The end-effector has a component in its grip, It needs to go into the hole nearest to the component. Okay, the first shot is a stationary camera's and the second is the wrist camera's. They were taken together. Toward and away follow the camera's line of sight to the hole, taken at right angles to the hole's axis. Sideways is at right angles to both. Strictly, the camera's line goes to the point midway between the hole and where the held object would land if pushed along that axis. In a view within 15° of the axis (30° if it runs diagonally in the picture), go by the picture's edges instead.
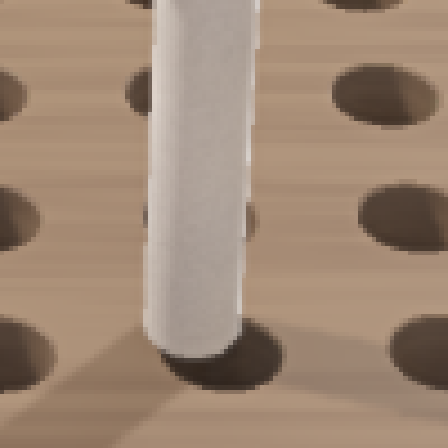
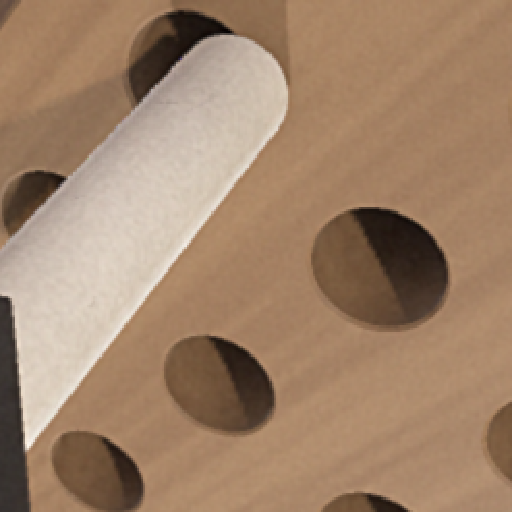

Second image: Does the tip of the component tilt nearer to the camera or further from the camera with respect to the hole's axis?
further

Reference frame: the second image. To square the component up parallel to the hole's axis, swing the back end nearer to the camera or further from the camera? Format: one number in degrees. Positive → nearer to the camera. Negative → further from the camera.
-2.2

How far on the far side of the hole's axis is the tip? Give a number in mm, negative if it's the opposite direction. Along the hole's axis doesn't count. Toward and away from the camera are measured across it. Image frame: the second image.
-3.6
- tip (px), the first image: (191, 331)
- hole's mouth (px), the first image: (223, 352)
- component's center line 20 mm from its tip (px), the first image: (197, 203)
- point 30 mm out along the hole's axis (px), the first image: (243, 158)
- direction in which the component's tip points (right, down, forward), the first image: [-0.02, 0.71, 0.70]
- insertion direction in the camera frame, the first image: [-0.06, 0.71, 0.70]
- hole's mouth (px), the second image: (189, 82)
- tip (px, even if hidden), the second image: (234, 88)
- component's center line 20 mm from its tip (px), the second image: (158, 176)
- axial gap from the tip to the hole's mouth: 0.4 mm
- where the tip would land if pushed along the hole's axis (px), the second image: (236, 87)
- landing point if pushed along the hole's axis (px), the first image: (191, 333)

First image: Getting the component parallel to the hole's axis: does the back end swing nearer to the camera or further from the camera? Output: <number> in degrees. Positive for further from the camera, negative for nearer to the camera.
+0.2
